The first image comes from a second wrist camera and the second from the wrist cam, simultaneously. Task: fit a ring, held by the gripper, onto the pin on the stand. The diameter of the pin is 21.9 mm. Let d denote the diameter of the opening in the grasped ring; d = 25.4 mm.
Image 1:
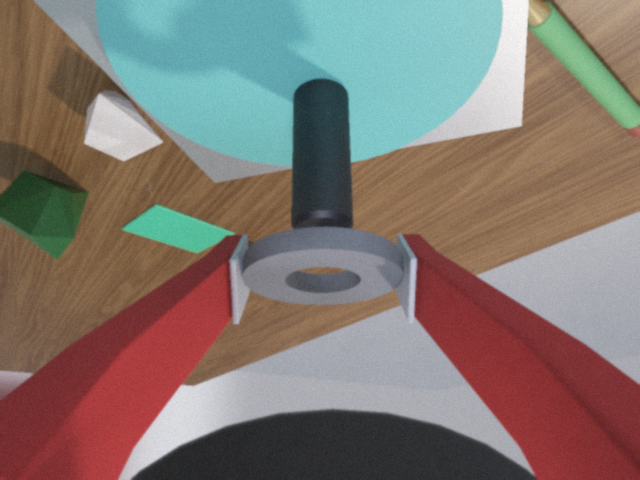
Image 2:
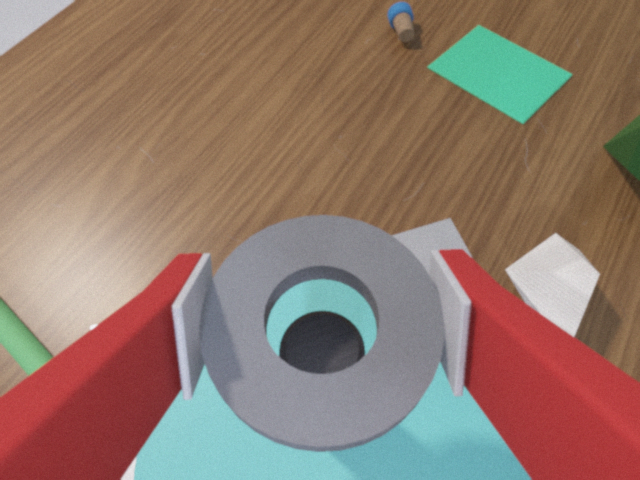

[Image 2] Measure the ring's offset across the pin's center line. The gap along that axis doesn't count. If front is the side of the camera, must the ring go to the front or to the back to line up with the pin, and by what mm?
To the front, 1 mm.

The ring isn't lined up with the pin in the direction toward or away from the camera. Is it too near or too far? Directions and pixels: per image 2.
Too far
